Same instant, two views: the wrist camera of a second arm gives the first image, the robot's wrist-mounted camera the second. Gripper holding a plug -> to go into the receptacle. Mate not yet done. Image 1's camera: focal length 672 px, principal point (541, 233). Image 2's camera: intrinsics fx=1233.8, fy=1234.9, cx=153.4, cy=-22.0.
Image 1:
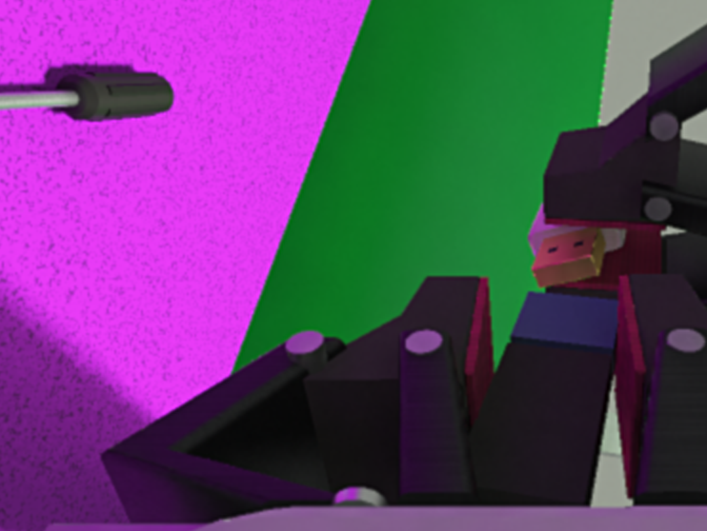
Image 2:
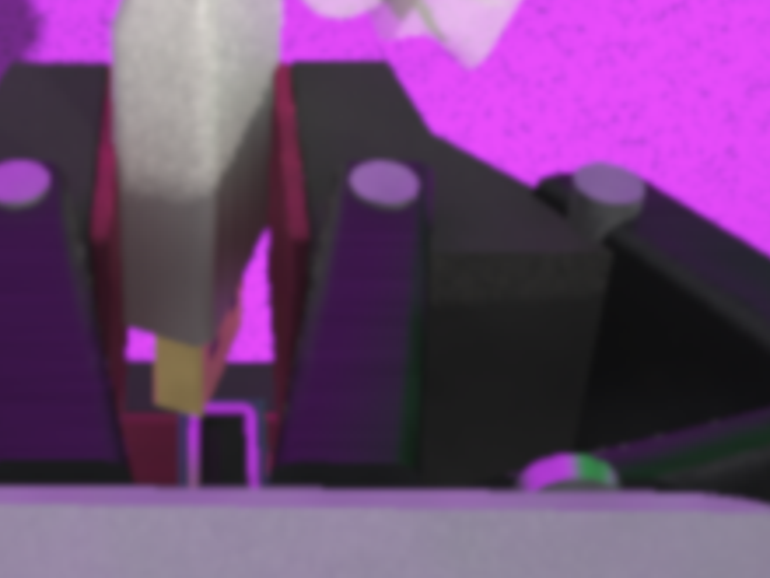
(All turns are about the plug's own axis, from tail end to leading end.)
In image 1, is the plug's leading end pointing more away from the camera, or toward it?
toward

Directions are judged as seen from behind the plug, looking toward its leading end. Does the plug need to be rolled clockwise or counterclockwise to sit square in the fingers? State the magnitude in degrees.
counterclockwise, 20 deg

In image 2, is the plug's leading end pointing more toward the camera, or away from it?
away

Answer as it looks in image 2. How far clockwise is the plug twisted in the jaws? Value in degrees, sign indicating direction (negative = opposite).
20
